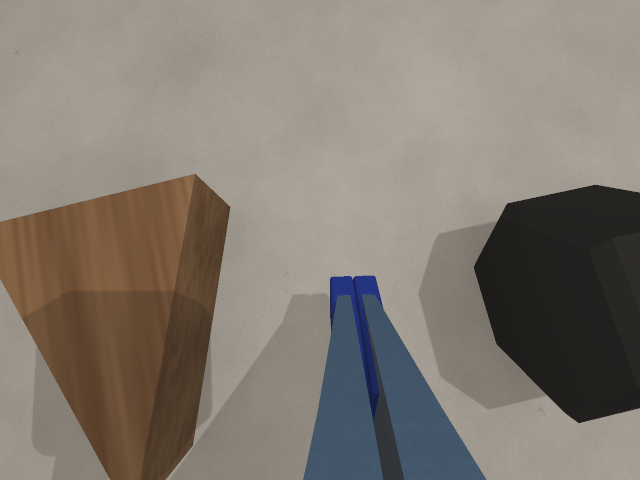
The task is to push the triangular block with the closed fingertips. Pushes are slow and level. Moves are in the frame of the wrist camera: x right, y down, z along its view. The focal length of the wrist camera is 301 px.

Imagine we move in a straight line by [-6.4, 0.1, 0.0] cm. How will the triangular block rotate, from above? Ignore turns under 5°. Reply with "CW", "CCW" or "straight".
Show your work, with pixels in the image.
The push goes from [351, 294] to [137, 297].
In the image, it goes mostly left.
The center of mass is at [138, 294]. Projected to the push's height, it's at [125, 295].
The push's line passes through the center of mass.
Pushing left, through the center of mass, slides it with almost no turn.
Answer: straight
